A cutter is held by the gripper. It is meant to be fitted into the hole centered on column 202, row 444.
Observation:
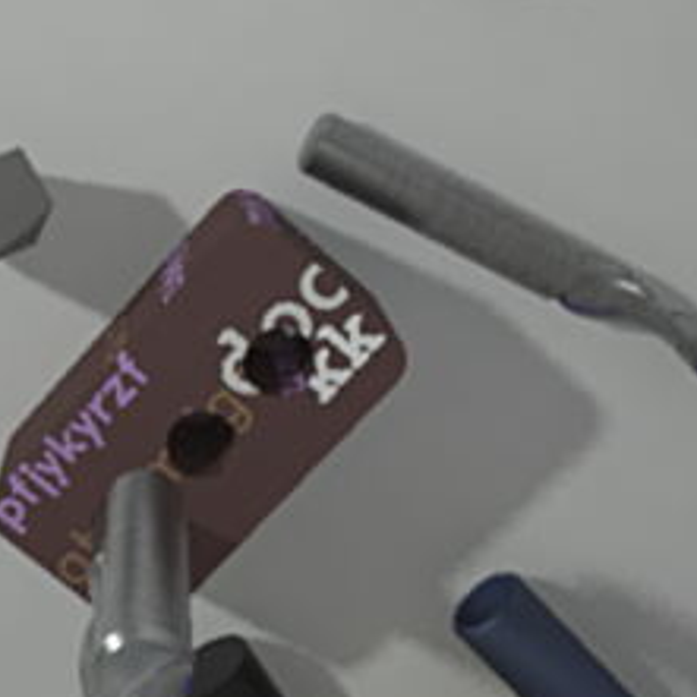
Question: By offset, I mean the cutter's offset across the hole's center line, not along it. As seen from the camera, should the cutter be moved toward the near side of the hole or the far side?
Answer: far

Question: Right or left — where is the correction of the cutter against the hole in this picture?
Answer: Right

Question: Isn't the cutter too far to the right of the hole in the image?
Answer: No
